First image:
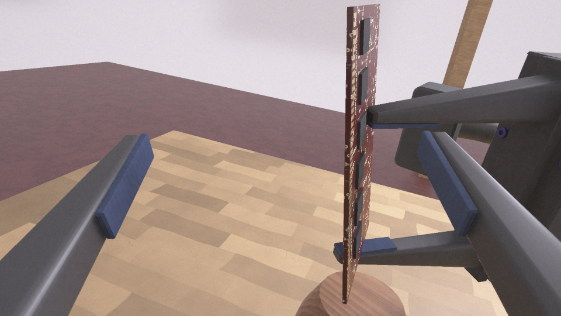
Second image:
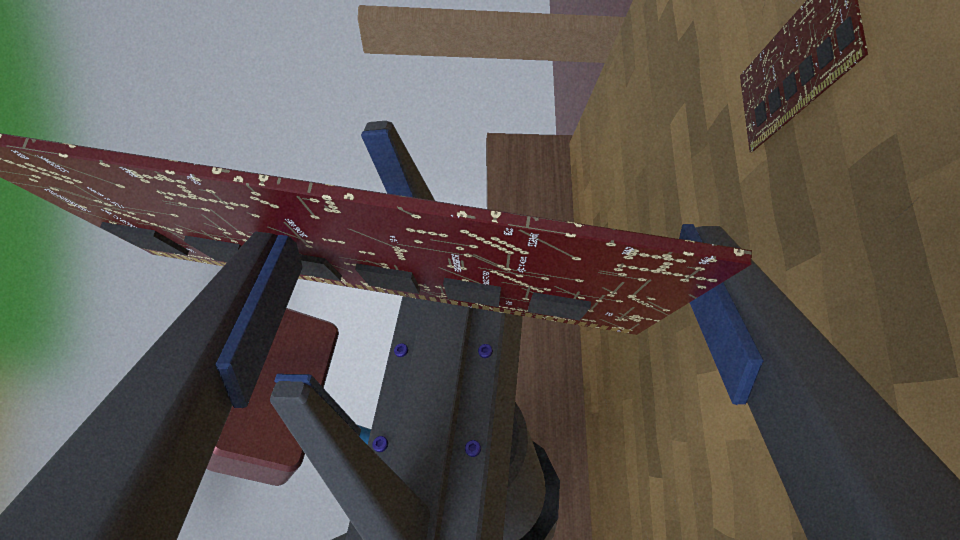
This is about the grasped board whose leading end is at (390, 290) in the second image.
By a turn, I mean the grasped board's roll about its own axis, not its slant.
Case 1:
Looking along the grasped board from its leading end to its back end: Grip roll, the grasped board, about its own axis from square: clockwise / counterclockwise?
Counterclockwise

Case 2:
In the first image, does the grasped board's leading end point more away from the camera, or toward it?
Toward
